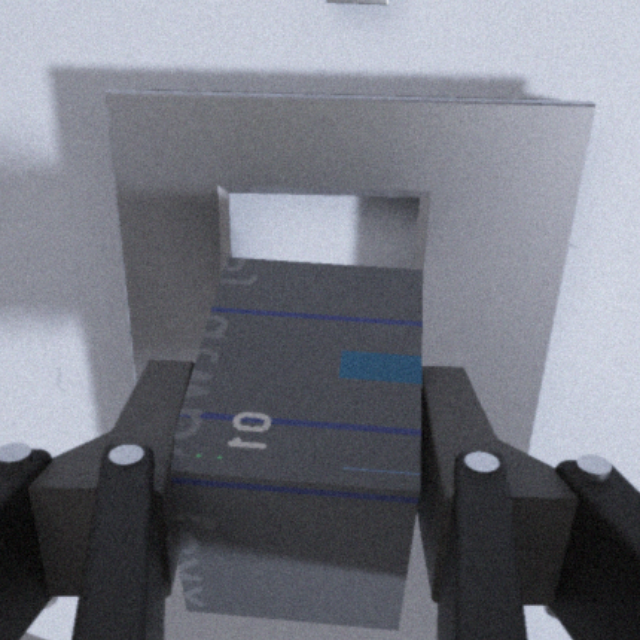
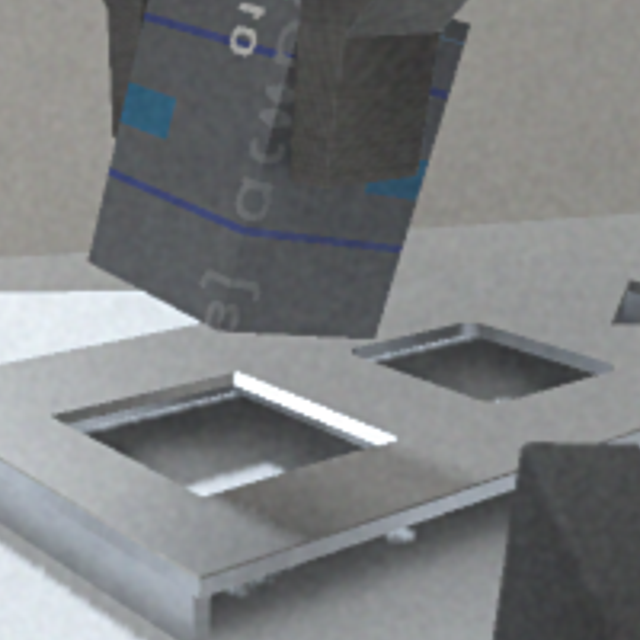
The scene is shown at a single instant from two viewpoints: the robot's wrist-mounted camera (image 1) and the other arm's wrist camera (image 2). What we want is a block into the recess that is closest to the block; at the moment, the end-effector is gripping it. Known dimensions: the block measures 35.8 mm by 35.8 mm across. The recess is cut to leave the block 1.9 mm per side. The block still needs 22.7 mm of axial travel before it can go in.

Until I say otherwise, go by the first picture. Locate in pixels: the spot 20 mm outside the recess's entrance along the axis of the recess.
(322, 328)

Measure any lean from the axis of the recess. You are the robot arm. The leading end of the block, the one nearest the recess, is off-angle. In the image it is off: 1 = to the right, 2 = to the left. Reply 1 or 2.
1

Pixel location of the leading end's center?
(322, 339)

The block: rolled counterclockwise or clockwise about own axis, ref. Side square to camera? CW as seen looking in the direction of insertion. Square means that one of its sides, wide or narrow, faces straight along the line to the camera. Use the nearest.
counterclockwise

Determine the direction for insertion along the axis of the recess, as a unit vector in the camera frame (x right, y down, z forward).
[0.00, -0.54, 0.84]

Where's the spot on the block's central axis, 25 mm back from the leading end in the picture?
(309, 429)

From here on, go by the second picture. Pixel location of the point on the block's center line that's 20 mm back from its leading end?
(261, 185)

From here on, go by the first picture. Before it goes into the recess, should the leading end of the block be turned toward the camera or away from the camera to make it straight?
away

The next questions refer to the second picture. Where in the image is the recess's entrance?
(221, 427)

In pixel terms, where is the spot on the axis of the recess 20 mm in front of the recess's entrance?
(225, 317)

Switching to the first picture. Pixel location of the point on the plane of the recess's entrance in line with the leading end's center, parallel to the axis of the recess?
(322, 291)

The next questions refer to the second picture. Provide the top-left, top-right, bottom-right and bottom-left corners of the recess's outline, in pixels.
(64, 416), (234, 376), (382, 437), (204, 489)

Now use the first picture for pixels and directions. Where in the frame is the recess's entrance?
(321, 286)

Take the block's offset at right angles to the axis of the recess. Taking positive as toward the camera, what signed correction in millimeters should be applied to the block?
+1 mm

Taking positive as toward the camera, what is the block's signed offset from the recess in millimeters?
-1 mm

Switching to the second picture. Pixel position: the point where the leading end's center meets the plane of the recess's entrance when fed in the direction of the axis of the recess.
(225, 425)

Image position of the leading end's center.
(230, 300)

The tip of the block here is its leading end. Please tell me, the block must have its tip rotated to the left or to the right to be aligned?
To the right.

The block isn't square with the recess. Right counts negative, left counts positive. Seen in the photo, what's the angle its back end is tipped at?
-13°
